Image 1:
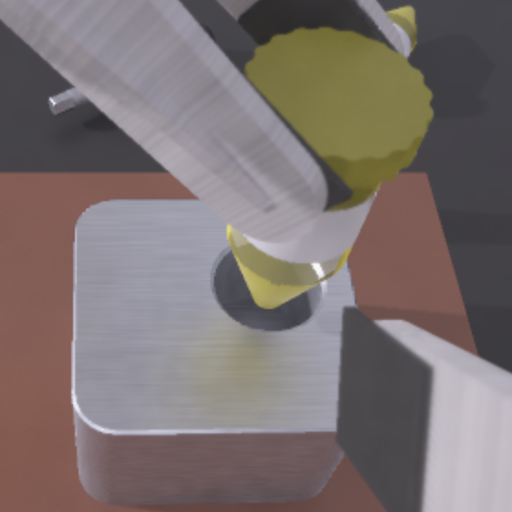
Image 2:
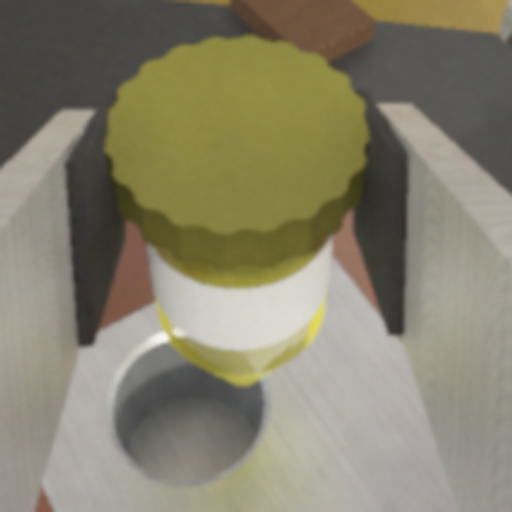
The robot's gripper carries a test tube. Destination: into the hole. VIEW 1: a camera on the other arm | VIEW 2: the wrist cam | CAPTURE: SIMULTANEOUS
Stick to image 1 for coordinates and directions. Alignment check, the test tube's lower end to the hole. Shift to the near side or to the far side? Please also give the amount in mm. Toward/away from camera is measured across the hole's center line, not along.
Far side, 10.0 mm
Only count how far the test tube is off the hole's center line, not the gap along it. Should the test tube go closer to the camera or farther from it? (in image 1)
Farther
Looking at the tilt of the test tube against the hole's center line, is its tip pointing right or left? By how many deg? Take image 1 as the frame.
Left, 1°
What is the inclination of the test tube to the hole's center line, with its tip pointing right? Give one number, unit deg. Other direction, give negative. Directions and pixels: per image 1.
-1
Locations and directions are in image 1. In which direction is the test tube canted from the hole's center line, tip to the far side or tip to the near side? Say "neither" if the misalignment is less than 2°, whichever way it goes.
neither
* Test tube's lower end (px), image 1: (267, 297)
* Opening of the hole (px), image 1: (268, 282)
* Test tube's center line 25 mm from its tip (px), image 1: (289, 232)
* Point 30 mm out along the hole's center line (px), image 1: (290, 206)
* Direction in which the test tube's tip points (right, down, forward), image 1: [-0.07, 0.54, 0.84]
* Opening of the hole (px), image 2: (189, 401)
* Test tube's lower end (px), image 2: (243, 368)
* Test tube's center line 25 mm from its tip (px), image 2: (241, 293)
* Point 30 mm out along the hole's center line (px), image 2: (183, 320)
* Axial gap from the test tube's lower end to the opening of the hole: 7.8 mm
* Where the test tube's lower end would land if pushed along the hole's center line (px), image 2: (242, 386)
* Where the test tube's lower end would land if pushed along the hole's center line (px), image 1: (262, 314)
